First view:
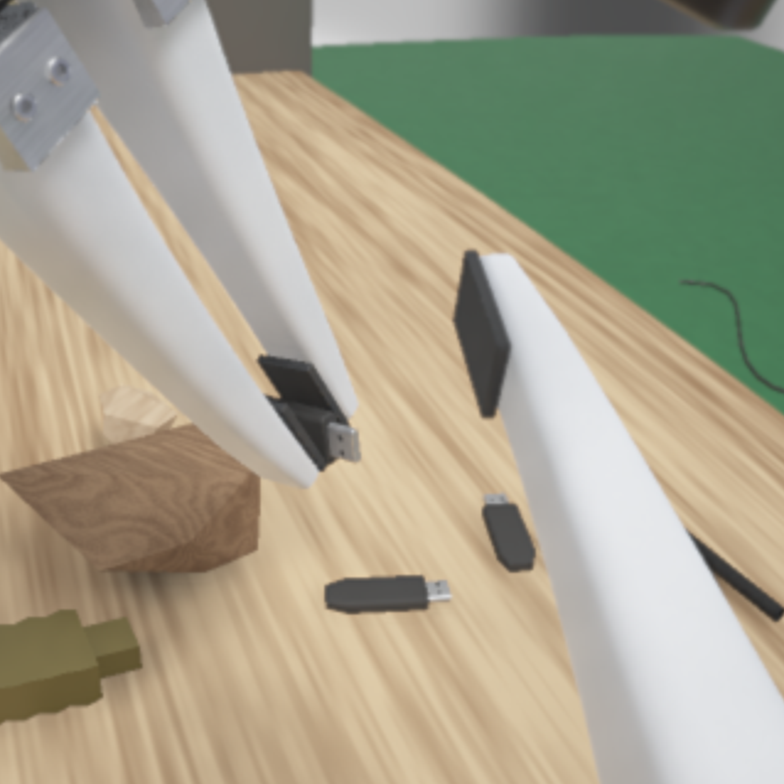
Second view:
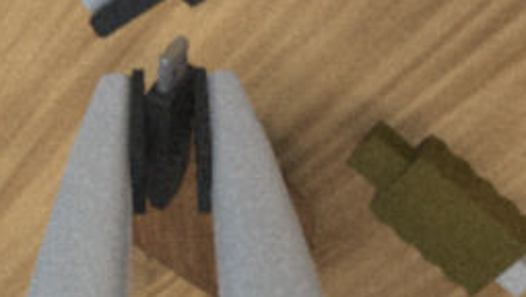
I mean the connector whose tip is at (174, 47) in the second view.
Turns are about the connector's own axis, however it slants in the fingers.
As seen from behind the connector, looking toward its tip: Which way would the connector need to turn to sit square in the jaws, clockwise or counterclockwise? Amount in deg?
Clockwise, 28 degrees

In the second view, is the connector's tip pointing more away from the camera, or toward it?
Toward
